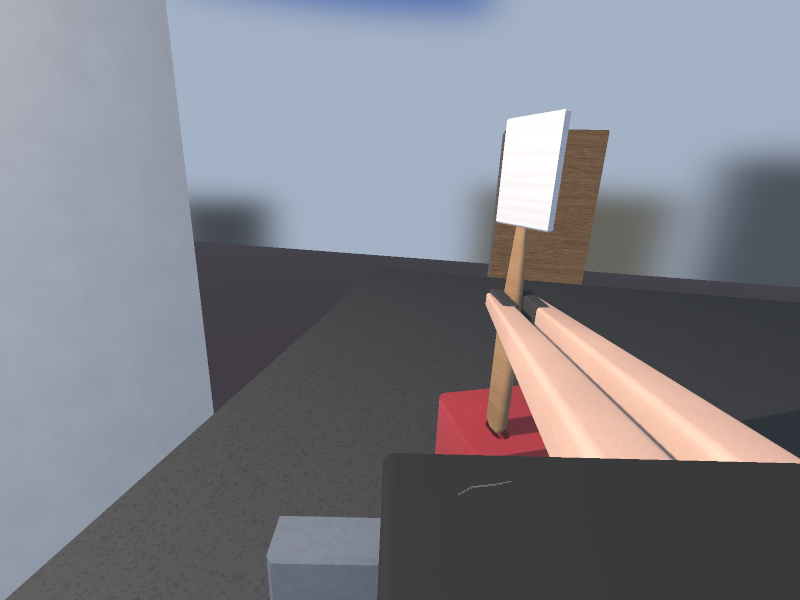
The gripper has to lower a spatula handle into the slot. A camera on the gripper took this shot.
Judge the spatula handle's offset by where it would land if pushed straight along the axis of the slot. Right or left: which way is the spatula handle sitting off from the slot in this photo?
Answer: left

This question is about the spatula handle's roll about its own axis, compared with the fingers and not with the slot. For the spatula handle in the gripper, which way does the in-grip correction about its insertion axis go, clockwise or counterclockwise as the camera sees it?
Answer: clockwise

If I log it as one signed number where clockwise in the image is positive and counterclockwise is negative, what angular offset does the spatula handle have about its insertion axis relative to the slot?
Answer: -9°
